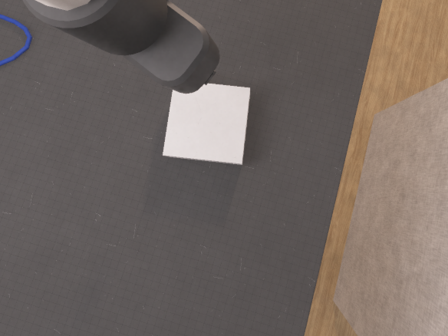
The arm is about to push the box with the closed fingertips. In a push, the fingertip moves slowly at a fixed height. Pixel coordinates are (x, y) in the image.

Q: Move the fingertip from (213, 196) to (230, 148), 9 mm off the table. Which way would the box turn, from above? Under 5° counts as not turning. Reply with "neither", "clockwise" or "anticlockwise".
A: anticlockwise
